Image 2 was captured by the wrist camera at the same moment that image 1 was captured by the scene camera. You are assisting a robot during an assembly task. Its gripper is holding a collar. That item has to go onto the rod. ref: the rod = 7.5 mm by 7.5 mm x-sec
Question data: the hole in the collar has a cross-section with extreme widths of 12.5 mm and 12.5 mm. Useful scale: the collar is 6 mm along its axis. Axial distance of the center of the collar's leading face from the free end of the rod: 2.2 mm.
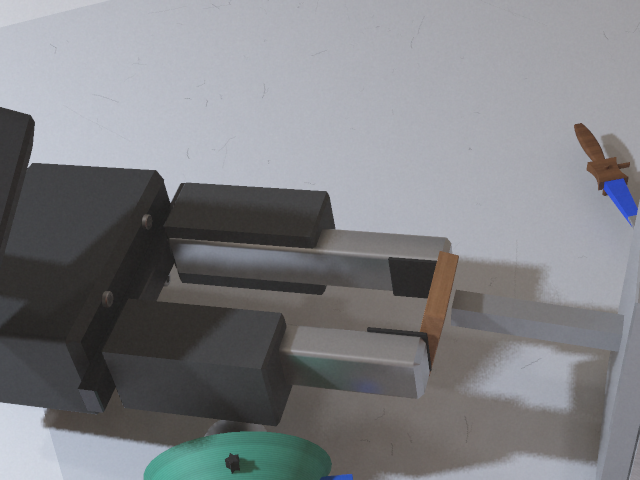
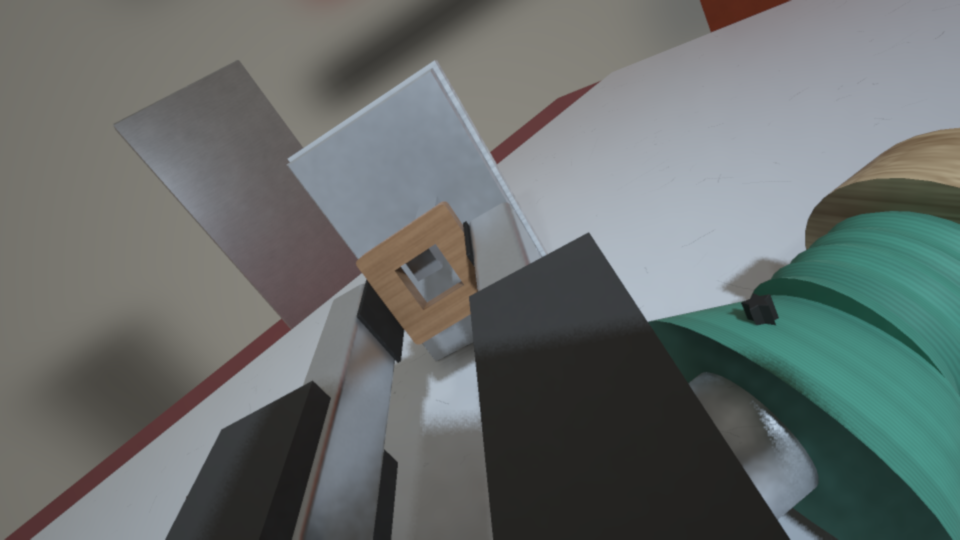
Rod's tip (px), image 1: x=453, y=307
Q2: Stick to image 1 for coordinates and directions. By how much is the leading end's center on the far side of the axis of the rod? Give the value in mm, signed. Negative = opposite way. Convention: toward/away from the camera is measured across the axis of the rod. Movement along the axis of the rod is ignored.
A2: 0.6
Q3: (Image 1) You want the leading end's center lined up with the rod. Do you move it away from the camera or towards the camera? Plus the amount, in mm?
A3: Towards, 0.6 mm
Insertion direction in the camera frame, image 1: [0.97, 0.14, -0.20]
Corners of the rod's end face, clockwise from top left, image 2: x=402, y=259, x=426, y=245, x=442, y=268, x=418, y=281
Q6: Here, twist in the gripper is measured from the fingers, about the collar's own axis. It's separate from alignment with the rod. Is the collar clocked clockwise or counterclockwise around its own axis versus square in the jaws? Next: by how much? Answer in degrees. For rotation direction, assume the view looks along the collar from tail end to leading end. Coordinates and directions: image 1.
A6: Counterclockwise, 3.1°
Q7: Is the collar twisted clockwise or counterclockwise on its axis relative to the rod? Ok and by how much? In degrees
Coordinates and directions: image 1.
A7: Counterclockwise, 3.0°
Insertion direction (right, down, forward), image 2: [-0.01, -0.41, 0.91]
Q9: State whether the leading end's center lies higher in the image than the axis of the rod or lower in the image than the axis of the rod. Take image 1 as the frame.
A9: Lower
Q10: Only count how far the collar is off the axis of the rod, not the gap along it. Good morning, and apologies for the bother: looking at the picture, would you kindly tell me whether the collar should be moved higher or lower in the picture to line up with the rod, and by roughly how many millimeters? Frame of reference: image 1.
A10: Higher, by 3.0 mm
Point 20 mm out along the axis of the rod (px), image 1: x=386, y=297
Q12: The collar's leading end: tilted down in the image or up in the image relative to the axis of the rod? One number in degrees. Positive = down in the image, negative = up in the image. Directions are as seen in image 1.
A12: 5.3
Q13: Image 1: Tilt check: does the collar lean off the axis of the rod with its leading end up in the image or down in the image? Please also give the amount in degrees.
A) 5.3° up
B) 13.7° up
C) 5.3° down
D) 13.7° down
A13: C
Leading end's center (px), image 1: x=444, y=316
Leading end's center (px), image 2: x=432, y=271
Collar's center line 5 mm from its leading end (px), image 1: x=427, y=312
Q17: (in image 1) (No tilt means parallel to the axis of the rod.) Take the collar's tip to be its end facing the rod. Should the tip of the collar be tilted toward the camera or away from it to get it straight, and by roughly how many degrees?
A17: Toward the camera, 6.6°
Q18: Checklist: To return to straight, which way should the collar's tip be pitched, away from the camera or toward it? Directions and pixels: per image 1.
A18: The tip should be pitched 6.6° toward the camera.
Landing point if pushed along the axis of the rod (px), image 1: x=452, y=317
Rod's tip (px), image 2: x=422, y=263
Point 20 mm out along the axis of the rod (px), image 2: x=414, y=298
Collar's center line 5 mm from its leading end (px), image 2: x=429, y=276
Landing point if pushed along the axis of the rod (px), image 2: x=433, y=267
